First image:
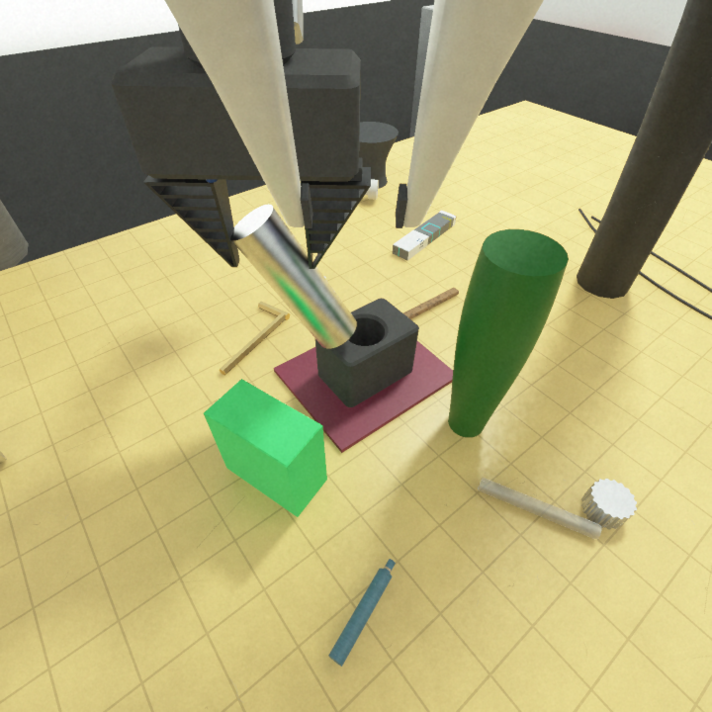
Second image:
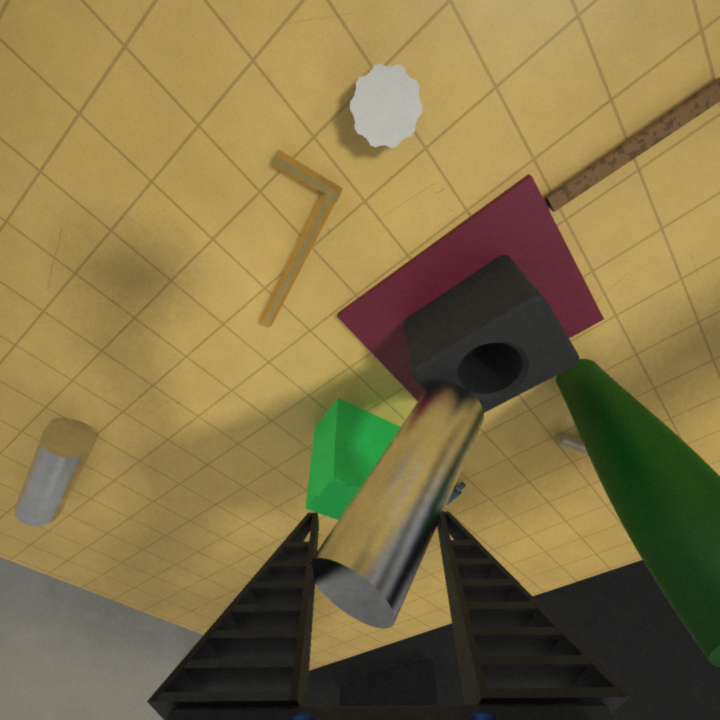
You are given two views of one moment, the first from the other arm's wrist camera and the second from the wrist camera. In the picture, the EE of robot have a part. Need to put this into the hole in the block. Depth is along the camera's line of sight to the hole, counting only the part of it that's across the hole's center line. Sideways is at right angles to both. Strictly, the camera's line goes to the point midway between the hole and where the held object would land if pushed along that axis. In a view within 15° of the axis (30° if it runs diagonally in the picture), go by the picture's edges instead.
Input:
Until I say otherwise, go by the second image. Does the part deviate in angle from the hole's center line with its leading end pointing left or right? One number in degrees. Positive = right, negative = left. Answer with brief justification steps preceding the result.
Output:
Leading end at (451, 409)
50 mm back along its center line: (403, 497)
If it were straight, that would be at (481, 514)
The difference has a component of 68.1 px left
At about 3.02 px/mm, that's 68.1 / 3.02 = 22.5 mm
Its tail end leans asin(22.5 / 50) = 27° that way, so its leading end points right
So: 27
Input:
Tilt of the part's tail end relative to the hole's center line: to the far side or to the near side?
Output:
near side
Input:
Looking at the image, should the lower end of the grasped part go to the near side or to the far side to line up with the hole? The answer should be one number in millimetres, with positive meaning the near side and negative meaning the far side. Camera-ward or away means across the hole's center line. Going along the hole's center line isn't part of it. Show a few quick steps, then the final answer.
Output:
The second image: leading end at (451, 409), hole at (491, 372)
The first image: leading end at (337, 331), hole at (364, 329)
Let g be the gap along the axis, d the offset away from the second image's camera, and s the offset to the right in the second image
s ≈ -20.5 mm
In the second image it looks 8.3 mm out along the axis: 0.66 g + 0.75 d + 0.07 s = 8.3
In the first image it looks -2.0 mm out along the axis: 0.73 g - 0.62 d + 0.28 s = -2.0
Solving: g = 9.2 mm, d = 4.8 mm
So: 4.8
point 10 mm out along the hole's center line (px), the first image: (364, 318)
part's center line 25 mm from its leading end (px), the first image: (316, 304)
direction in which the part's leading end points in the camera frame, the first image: [0.49, 0.60, 0.64]
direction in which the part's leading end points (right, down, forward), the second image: [0.49, -0.50, 0.71]
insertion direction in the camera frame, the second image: [-0.01, -0.58, 0.81]
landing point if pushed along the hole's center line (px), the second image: (447, 395)
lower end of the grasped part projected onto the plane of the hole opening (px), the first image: (338, 342)
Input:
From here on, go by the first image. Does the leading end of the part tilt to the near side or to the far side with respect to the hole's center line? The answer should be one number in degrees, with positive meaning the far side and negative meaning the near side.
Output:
-1
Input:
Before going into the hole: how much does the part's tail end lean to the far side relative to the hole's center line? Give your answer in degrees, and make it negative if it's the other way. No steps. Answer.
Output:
1
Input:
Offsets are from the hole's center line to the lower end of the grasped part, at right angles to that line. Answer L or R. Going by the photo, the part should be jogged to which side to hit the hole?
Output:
R
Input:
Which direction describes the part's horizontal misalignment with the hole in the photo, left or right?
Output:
Left
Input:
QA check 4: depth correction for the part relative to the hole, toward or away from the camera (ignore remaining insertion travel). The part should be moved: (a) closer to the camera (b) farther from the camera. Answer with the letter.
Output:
b
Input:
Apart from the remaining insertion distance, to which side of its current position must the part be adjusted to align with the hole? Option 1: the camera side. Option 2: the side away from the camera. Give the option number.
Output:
2
